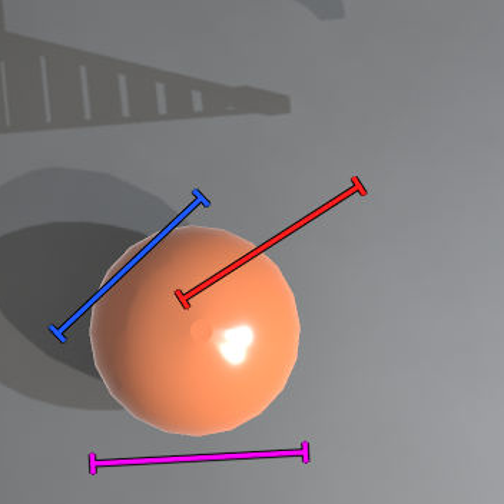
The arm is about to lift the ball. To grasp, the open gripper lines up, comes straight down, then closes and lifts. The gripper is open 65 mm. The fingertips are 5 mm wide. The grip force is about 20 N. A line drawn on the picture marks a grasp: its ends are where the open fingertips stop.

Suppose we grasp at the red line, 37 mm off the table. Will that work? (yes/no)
no
